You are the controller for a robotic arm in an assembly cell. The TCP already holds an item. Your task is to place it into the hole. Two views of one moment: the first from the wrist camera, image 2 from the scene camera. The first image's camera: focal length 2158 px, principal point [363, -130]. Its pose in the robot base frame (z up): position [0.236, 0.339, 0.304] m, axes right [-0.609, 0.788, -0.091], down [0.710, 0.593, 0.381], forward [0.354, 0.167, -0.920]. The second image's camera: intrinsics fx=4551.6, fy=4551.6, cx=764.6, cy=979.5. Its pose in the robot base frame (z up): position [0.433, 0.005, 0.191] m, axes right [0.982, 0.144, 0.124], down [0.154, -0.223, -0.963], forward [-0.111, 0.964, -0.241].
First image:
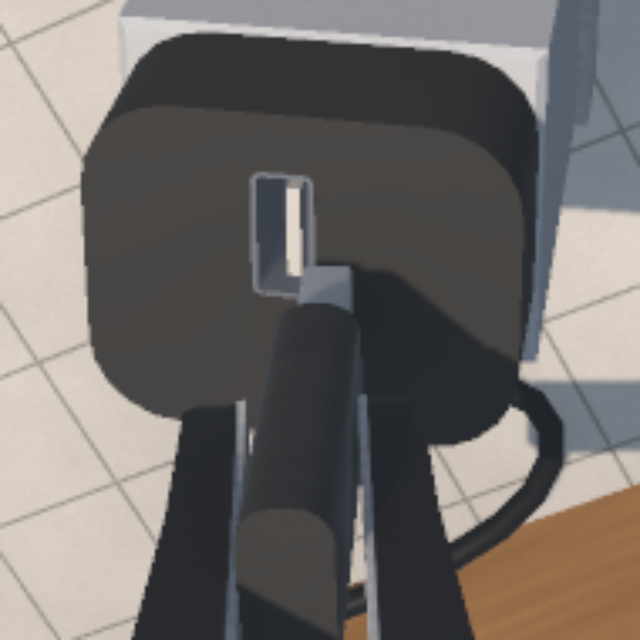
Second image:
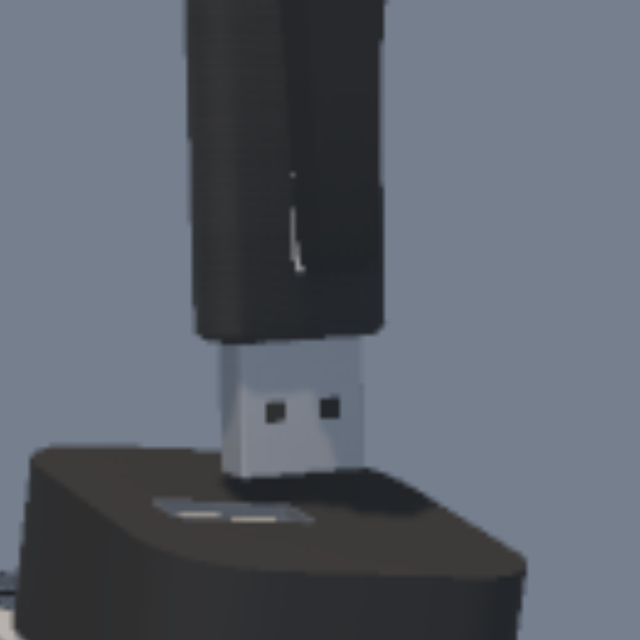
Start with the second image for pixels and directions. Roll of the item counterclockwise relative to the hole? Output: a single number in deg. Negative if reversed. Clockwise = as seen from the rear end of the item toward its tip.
+2
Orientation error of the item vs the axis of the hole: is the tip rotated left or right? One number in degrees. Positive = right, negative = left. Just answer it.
+9
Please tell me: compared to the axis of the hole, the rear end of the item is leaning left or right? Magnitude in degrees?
Left, 9°
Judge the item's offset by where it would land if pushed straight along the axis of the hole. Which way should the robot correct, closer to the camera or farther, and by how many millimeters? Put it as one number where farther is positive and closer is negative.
-7.6 mm
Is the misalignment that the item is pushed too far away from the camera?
Yes
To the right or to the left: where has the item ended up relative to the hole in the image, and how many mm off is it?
To the right, 4.7 mm
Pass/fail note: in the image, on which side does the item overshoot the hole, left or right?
Right
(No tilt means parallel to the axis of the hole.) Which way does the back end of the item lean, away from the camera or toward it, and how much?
Away from the camera, 3 degrees.
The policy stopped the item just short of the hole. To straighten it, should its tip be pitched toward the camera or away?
Its tip should be pitched away from the camera.
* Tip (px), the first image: [329, 323]
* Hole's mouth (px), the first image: [282, 236]
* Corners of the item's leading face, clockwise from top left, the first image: [303, 265], [351, 265], [354, 380], [307, 380]
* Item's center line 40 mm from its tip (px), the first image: [292, 569]
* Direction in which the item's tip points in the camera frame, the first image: [0.06, -0.27, 0.96]
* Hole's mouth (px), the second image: [233, 511]
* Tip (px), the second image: [293, 470]
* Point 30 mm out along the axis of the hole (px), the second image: [277, 168]
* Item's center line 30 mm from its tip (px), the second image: [285, 126]
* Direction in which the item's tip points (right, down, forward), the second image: [0.00, 0.96, 0.27]
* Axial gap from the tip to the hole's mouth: 2.7 mm
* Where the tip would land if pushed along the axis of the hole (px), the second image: [289, 500]
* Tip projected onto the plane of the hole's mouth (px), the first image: [334, 307]
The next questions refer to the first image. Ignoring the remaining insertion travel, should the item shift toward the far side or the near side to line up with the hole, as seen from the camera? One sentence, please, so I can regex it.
It should shift toward the near side.
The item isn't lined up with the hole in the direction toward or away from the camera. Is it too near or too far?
Too far
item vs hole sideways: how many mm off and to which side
6.9 mm, right
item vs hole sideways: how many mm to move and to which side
6.9 mm, left
